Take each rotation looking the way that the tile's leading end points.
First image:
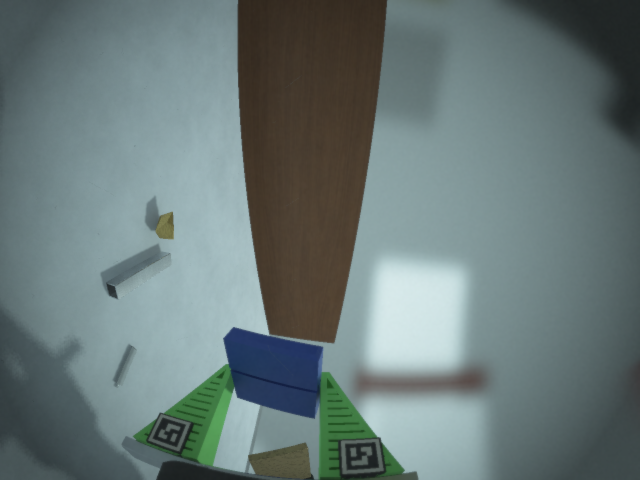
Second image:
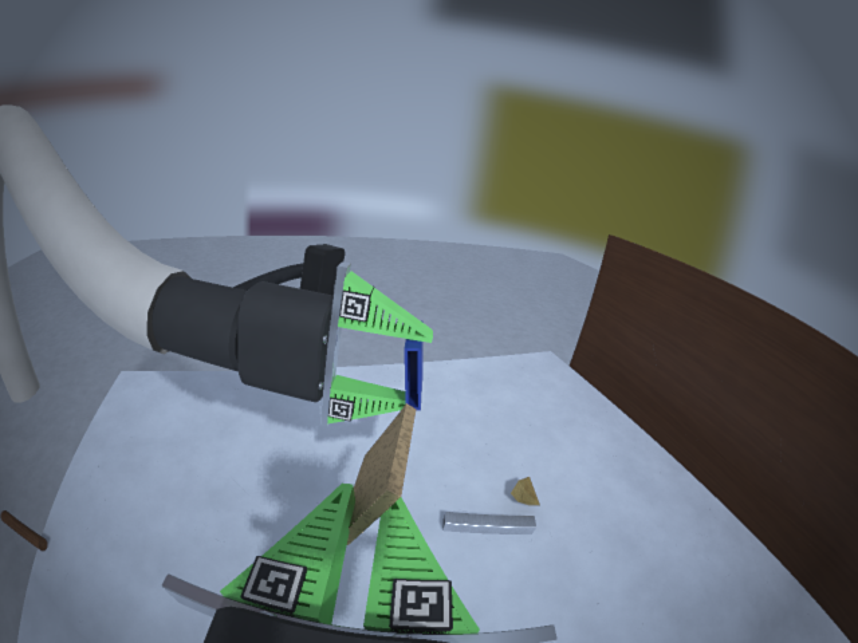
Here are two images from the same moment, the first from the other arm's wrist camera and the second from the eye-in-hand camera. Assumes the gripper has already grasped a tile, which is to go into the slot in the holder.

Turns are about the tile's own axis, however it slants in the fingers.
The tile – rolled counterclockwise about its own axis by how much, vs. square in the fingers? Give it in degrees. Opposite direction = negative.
-32
